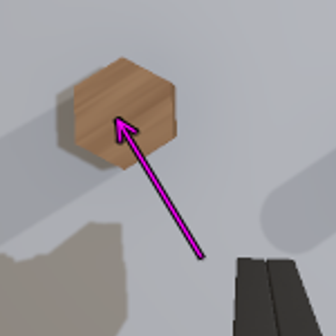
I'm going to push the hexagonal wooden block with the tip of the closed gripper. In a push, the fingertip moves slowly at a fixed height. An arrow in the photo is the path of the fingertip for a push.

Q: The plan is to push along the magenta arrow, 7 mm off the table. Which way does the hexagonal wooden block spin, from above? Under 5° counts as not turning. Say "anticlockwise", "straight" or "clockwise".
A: clockwise
